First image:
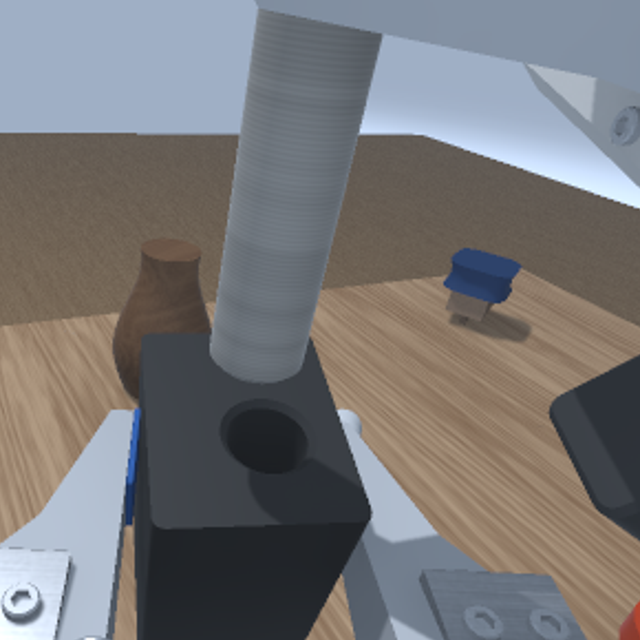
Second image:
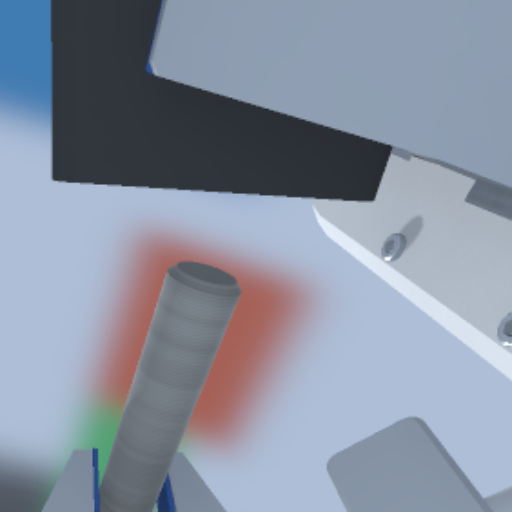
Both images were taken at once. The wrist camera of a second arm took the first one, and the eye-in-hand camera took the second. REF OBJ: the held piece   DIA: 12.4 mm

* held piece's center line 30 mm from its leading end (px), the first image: (299, 127)
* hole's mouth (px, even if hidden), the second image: (231, 175)
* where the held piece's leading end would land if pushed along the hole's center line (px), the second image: (225, 169)
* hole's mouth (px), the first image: (268, 435)
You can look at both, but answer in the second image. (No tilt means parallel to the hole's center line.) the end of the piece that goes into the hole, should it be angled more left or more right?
left
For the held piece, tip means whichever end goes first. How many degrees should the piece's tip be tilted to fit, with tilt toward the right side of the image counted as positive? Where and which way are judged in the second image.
-10°
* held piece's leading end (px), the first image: (254, 361)
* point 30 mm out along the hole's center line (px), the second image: (195, 367)
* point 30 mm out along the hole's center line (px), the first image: (313, 272)
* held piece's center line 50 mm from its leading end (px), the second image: (126, 496)
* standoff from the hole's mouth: 15.2 mm
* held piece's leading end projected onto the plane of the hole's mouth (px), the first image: (238, 434)
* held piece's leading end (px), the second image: (207, 272)
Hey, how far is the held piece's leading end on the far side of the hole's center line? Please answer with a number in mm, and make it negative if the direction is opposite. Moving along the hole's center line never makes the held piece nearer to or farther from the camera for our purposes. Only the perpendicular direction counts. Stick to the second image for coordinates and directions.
4.5
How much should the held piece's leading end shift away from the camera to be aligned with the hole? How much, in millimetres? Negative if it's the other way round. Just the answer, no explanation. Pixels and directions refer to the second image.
-4.5
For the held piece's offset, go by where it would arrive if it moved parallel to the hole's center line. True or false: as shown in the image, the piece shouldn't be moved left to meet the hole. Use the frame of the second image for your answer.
True
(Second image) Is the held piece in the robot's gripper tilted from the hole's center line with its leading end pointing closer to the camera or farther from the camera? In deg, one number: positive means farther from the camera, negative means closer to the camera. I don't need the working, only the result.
3
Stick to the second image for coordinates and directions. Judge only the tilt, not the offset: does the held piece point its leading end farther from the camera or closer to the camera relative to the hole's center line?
farther
